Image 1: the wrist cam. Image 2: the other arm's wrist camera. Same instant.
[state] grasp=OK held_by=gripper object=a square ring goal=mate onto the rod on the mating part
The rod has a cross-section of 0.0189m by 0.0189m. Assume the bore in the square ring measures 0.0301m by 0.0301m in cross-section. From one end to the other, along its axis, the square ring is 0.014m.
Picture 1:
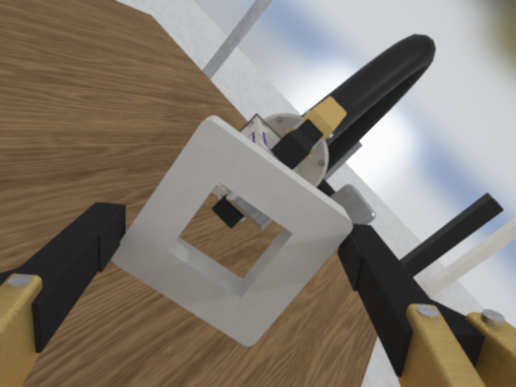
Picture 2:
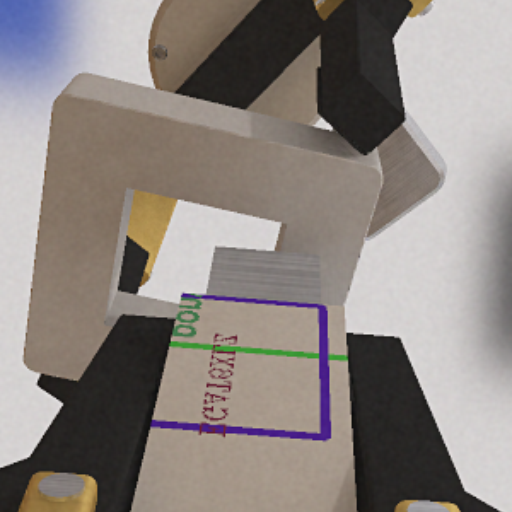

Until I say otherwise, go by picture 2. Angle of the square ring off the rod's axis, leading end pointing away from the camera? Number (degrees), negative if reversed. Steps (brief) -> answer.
Leading end at (192, 276)
10 mm back along its center line: (198, 252)
If it were straight, that would be at (198, 250)
The difference has a component of 2.2 px further from the camera
At about 4.3 px/mm, that's 2.2 / 4.3 = 0.5 mm
Its tail end leans asin(0.5 / 10) = 3° that way, so its leading end points nearer to the camera
Answer: -3
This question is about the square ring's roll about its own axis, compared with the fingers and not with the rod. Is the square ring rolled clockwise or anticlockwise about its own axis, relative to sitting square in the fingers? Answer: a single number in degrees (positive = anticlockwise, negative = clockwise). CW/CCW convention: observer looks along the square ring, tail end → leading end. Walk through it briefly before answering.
Across its leading end, its midline runs from (36, 242) to (343, 309)
Square in the fingers, that would run from (67, 173) to (304, 368)
So it's rolled about 31° clockwise
Answer: -31
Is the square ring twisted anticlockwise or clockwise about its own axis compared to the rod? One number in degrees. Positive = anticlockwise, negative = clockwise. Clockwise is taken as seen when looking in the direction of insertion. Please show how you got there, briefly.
Across its leading end, its midline runs from (36, 242) to (343, 309)
Matched to the rod, that would run from (35, 262) to (348, 289)
So it's rolled about 9° anticlockwise
Answer: 9
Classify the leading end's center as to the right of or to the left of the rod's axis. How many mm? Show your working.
Leading end at (192, 276), rod at (264, 289)
Gap along the axis ≈ 4.3 mm
Pushed straight on, it lands at (189, 288)
Its miss has a component of 73.6 px to the left
Scale that way ≈ 5.37 px/mm
Offset = 73.6 / 5.37 = 13.7 mm
Answer: 13.7 mm left
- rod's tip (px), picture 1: (261, 200)
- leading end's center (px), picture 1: (233, 227)
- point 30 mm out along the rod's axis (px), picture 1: (264, 233)
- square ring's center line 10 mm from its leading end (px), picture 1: (230, 237)
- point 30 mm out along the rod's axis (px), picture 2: (270, 215)
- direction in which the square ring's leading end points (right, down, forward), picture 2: [-0.02, 0.47, -0.88]
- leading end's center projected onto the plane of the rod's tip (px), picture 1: (233, 222)
